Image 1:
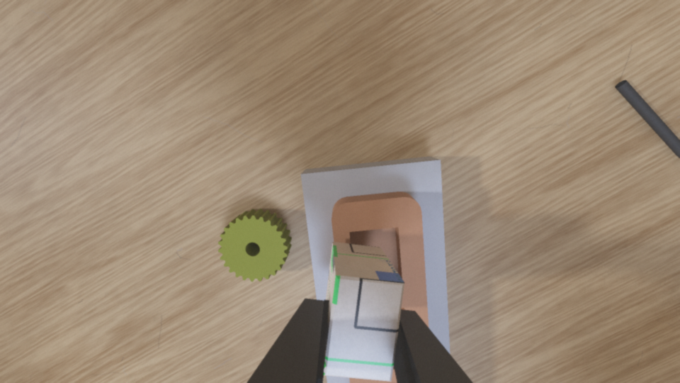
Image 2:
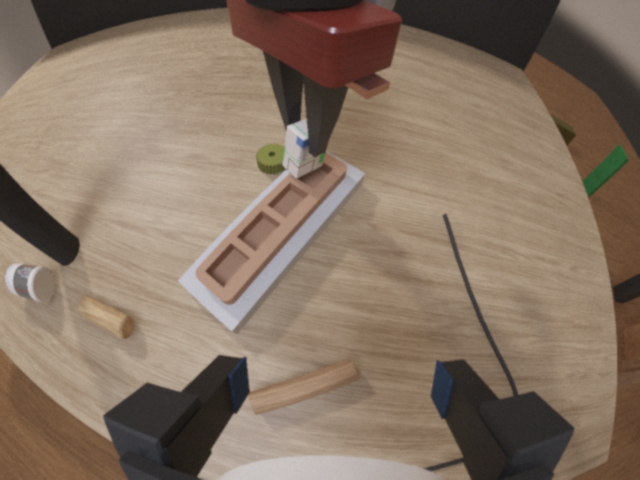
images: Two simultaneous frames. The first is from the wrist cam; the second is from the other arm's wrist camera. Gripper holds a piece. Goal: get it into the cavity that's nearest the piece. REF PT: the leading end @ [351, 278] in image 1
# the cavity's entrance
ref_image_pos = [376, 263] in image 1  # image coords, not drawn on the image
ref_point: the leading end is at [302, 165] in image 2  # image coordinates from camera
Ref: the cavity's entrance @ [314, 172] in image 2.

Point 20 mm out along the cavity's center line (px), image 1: [381, 282]
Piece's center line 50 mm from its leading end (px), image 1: [363, 329]
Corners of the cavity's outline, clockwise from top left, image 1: [349, 231], [398, 227], [403, 293], [356, 298]
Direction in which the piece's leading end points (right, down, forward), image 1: [-0.04, -0.07, 1.00]
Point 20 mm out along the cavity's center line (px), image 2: [315, 159]
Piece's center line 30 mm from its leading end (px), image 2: [306, 143]
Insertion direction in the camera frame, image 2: [-0.06, 0.44, 0.90]
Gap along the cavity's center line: 5.6 mm
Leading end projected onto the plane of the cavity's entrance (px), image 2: [302, 169]
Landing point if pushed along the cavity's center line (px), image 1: [351, 273]
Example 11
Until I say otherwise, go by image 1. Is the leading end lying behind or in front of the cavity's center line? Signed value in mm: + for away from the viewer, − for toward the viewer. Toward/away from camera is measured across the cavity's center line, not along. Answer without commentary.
3.6
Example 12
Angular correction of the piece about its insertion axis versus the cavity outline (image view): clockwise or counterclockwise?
counterclockwise
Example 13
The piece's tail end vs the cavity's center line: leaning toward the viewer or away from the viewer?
Toward
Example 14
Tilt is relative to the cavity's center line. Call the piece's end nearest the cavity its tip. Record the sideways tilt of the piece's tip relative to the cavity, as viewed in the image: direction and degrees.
Left, 4°
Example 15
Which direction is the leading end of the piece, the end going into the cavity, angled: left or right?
left
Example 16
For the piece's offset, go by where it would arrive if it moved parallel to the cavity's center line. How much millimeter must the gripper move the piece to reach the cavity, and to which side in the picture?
12.8 mm to the right
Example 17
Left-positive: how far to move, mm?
-12.8 mm
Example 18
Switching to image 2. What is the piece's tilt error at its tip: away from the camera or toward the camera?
The tip is off by 3° toward the camera.
